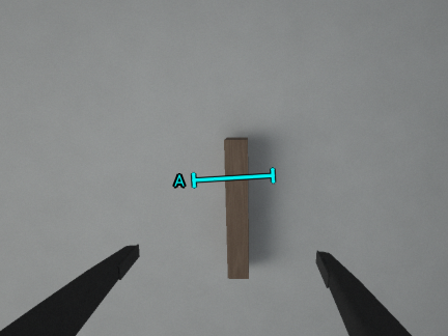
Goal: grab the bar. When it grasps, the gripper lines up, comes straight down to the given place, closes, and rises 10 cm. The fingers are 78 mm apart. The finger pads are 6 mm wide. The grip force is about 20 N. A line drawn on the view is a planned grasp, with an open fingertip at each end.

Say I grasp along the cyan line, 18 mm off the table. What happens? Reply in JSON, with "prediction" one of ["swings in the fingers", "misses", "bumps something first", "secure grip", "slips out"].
{"prediction": "secure grip"}
